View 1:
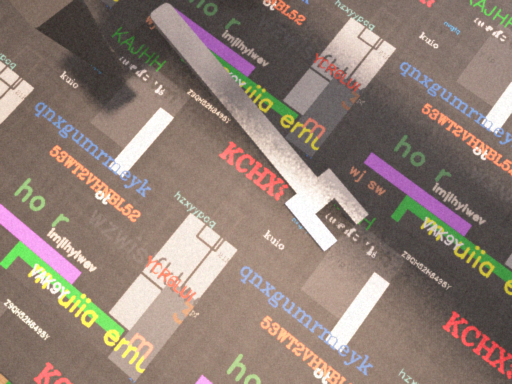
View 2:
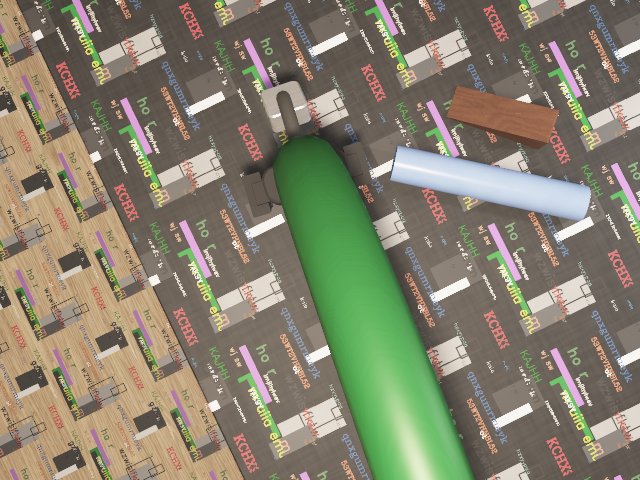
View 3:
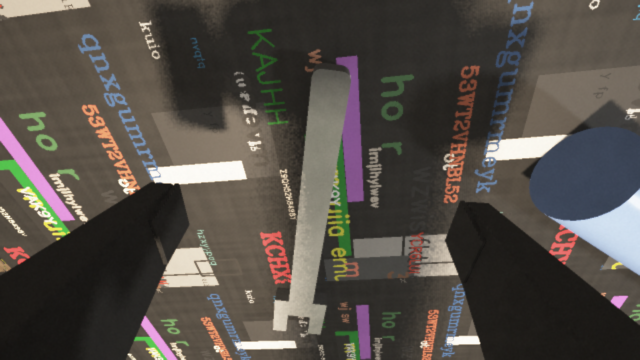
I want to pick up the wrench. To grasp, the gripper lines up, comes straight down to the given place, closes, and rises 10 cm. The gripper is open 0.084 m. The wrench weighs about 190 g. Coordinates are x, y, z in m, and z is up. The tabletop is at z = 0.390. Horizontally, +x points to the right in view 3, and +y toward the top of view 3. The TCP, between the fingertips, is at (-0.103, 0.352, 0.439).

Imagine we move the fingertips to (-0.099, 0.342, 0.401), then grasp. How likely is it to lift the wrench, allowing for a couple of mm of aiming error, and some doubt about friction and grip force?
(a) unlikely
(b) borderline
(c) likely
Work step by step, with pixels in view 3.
Open fingertips: (233, 167) and (428, 179)
Their height above the table: 0.011 m
Way in: clear.
Between the pads: nothing. They close 0.003 m short of it.
Answer: a

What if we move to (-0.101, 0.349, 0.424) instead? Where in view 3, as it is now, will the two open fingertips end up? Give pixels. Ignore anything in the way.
(211, 183) and (444, 198)

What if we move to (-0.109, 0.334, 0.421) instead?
(200, 211) and (411, 224)

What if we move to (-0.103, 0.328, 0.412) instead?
(223, 208) and (418, 220)

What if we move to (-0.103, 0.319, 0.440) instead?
(205, 276) and (431, 290)
